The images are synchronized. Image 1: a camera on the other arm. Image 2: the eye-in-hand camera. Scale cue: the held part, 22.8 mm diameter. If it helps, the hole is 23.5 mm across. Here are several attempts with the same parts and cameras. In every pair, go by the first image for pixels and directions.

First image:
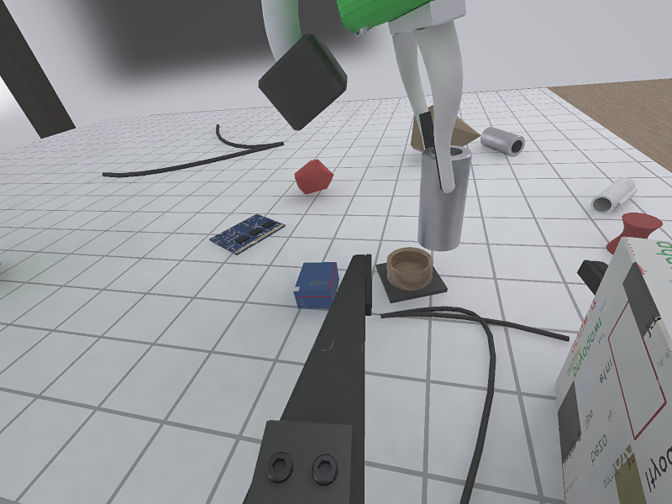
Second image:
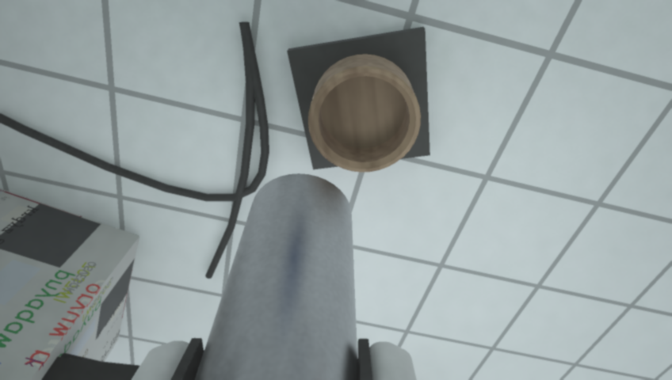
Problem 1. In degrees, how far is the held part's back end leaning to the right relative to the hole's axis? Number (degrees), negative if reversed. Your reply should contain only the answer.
2
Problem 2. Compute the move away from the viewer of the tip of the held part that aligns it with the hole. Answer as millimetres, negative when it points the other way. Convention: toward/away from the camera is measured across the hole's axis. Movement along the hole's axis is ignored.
10.8
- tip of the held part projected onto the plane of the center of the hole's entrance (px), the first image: [436, 271]
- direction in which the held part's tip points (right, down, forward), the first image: [0.07, 0.84, 0.55]

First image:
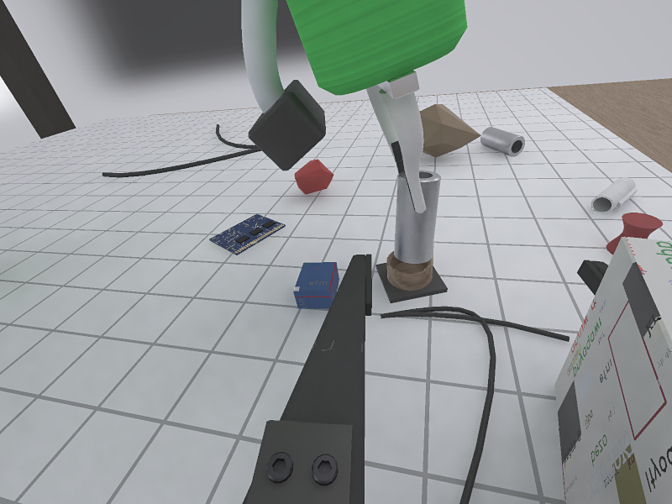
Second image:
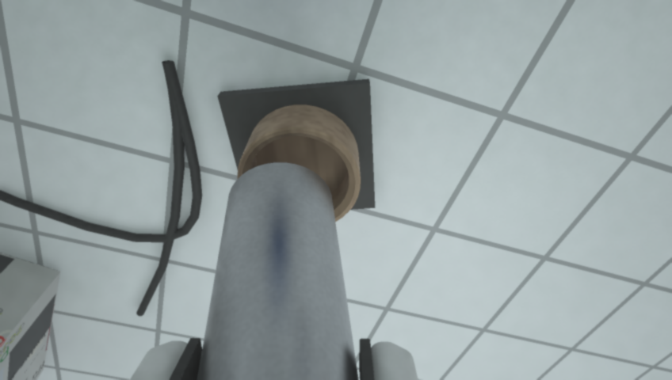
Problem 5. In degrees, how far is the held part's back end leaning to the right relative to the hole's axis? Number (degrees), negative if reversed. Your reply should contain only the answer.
4
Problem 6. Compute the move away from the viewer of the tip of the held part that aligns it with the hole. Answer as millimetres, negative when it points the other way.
3.1
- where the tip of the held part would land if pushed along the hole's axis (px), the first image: [412, 262]
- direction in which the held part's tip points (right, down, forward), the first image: [0.02, 0.88, 0.47]

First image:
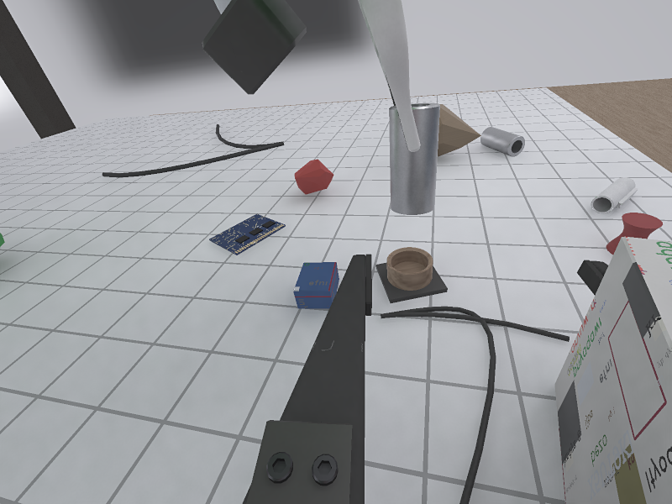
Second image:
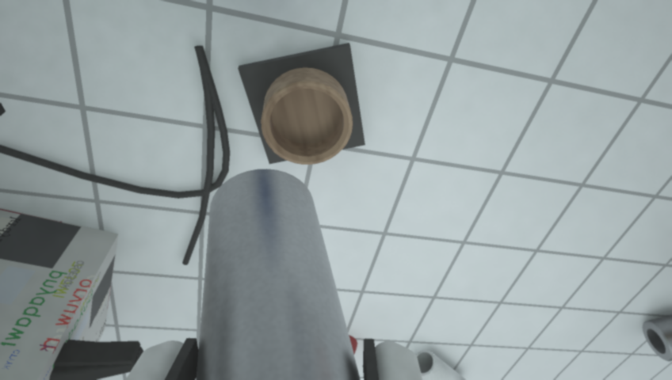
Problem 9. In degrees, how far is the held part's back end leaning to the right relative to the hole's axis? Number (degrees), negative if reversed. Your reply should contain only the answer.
1
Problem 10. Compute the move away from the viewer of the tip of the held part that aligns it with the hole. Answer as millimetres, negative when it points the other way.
10.9
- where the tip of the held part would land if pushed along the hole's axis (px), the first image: [411, 270]
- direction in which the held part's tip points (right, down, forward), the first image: [0.07, 0.88, 0.47]

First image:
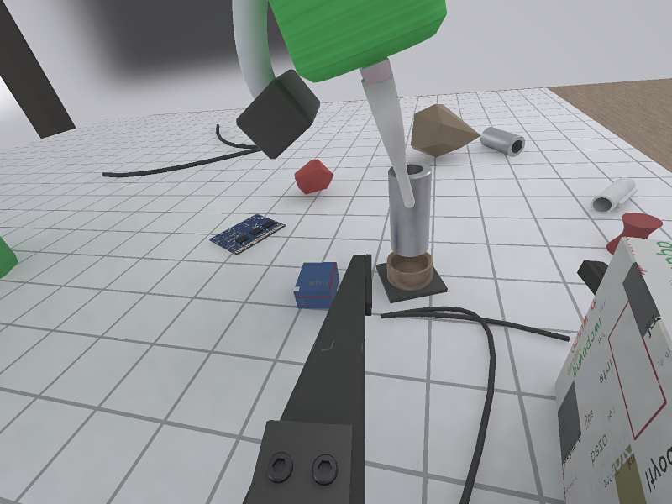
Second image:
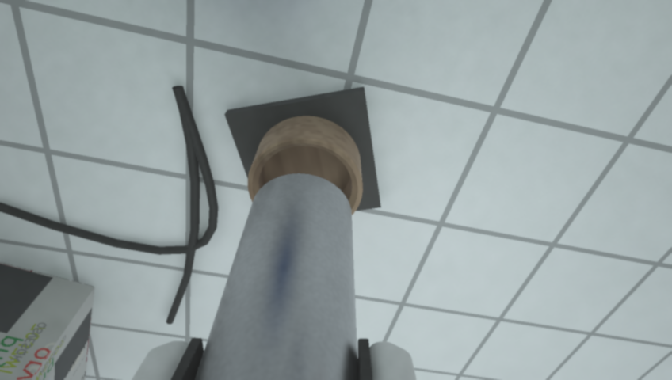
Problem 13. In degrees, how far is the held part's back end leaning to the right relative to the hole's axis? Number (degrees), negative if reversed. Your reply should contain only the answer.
0
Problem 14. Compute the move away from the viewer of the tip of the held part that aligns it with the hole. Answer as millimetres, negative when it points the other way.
0.0
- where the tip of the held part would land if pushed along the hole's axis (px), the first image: [409, 259]
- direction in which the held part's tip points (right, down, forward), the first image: [0.10, 0.81, 0.57]

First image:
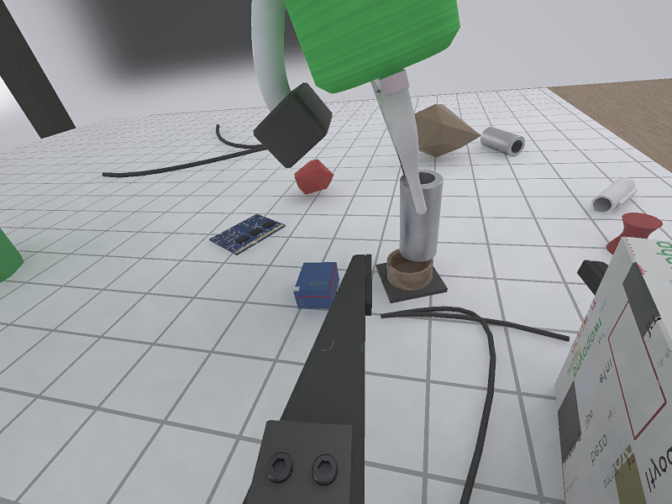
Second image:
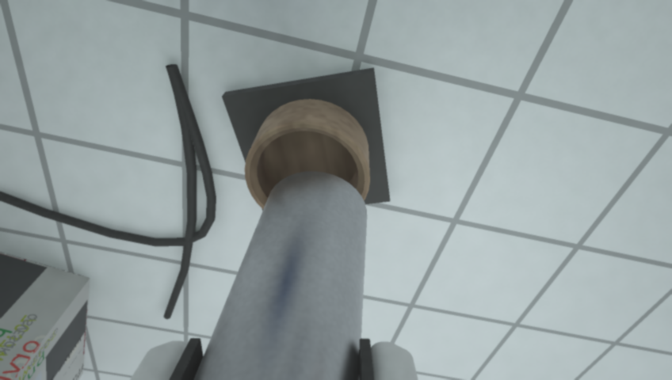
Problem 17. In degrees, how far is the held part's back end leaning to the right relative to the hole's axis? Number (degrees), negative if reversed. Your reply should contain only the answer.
1
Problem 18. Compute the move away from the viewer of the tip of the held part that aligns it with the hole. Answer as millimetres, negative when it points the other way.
-3.4
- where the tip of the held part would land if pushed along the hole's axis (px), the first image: [417, 256]
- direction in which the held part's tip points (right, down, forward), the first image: [0.09, 0.78, 0.61]

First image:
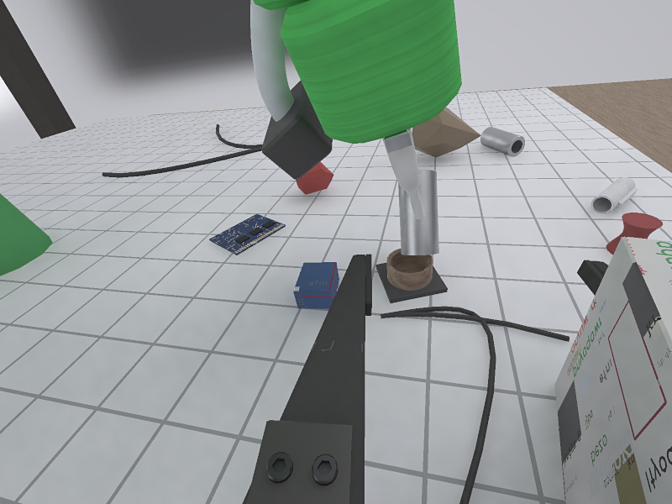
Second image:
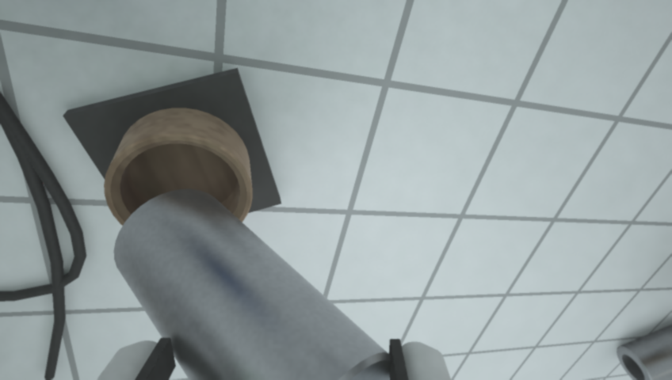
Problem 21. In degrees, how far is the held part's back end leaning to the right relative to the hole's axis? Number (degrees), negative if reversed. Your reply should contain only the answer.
-3
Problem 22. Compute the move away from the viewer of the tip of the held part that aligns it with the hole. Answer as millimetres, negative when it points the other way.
1.2
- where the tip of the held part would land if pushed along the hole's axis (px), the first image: [419, 260]
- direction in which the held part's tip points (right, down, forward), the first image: [0.06, 0.99, 0.09]
